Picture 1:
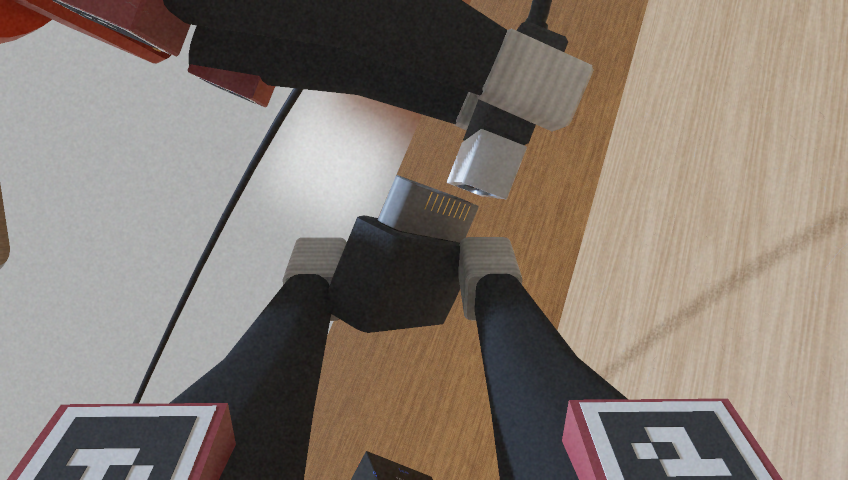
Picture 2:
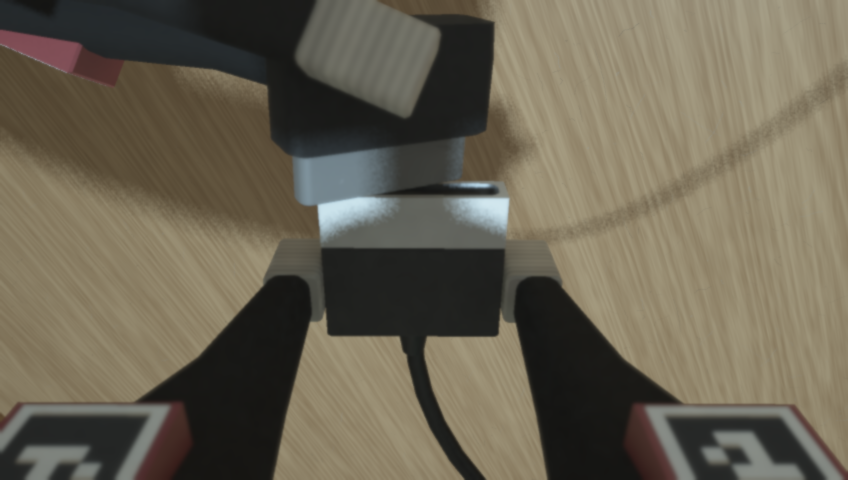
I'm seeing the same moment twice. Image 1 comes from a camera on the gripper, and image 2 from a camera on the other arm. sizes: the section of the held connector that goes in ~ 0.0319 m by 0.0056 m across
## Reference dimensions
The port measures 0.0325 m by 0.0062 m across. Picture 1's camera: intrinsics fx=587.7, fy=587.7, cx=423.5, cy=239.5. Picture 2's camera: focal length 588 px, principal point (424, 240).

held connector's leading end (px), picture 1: (442, 192)
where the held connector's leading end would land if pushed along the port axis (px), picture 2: (383, 201)
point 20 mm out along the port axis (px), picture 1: (439, 276)
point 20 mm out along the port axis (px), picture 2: (413, 82)

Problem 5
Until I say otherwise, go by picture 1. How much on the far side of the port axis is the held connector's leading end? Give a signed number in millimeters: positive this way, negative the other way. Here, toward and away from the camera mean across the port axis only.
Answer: -5.9

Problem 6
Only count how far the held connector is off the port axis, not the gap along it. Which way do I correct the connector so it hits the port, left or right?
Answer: right

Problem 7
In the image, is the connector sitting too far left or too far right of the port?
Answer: Left

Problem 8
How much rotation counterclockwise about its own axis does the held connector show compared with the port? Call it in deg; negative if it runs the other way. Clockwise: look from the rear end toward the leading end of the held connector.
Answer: 30.2

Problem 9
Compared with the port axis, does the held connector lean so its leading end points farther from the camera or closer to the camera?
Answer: closer

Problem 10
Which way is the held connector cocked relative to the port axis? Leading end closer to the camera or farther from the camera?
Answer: closer

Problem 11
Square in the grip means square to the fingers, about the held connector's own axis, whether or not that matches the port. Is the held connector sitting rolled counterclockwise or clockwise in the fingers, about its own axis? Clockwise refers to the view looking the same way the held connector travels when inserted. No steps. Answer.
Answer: counterclockwise
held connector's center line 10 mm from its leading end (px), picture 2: (384, 132)
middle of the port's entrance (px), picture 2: (413, 189)
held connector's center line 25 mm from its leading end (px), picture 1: (395, 302)
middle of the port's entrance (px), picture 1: (472, 190)
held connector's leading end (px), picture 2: (383, 186)
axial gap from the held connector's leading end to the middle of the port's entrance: 2.8 mm
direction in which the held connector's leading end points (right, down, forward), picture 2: [-0.05, 0.88, 0.46]
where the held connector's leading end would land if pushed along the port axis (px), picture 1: (446, 179)
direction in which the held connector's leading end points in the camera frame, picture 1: [0.39, -0.91, -0.11]

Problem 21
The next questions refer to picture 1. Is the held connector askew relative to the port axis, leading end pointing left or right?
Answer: right

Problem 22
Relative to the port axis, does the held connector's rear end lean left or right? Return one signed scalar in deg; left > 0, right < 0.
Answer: 2.1

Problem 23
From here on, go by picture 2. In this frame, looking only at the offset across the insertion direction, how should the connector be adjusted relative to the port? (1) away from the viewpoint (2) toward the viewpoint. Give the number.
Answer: 1
